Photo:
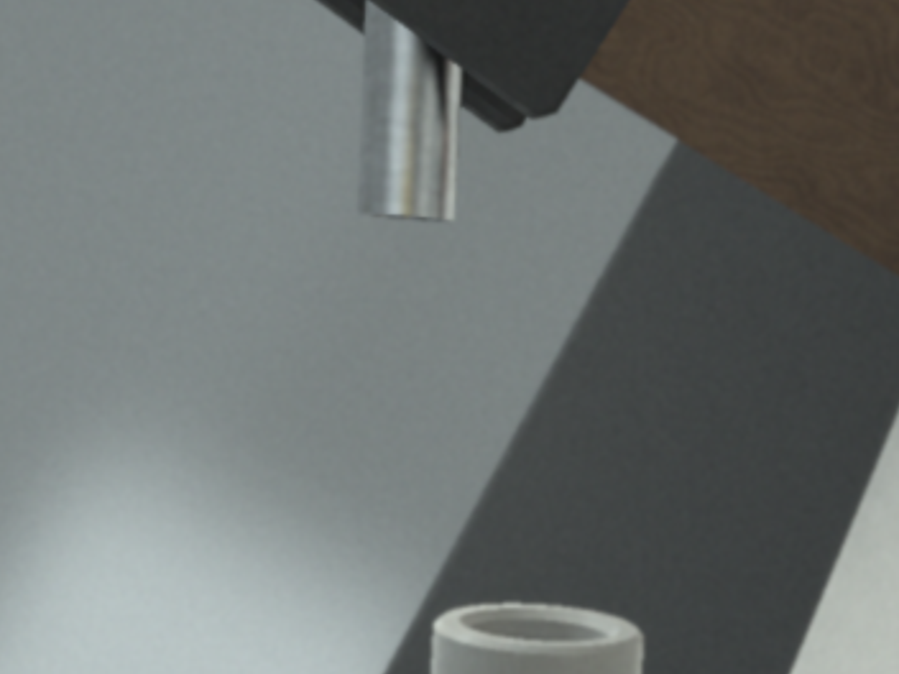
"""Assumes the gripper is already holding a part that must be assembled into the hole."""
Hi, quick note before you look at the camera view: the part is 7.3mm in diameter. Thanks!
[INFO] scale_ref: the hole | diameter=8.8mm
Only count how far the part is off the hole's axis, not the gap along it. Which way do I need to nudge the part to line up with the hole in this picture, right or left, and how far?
Right, 10.5 mm
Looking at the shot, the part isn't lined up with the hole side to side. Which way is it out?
Left
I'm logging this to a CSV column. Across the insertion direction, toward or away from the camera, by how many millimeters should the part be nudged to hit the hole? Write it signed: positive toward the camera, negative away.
24.2
